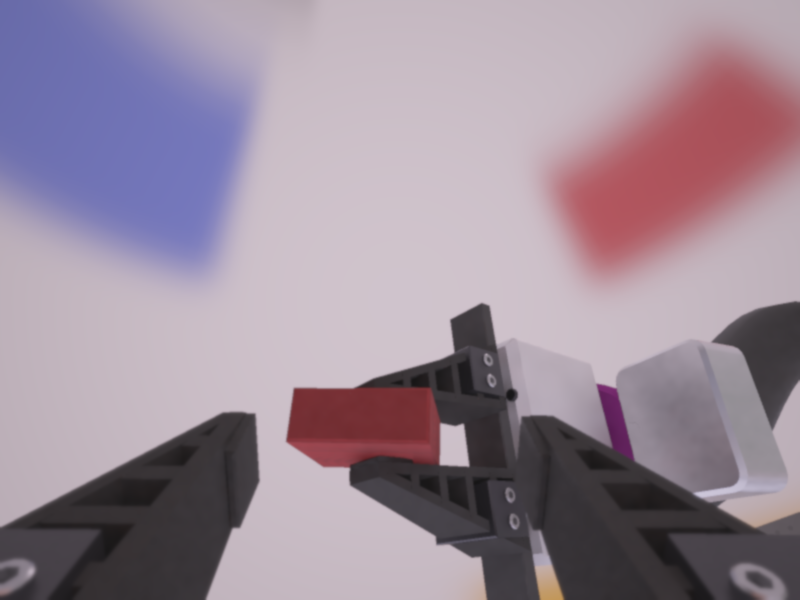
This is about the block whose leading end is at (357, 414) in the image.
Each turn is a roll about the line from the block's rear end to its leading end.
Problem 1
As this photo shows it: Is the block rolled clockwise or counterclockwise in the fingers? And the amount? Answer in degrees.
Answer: Clockwise, 7°
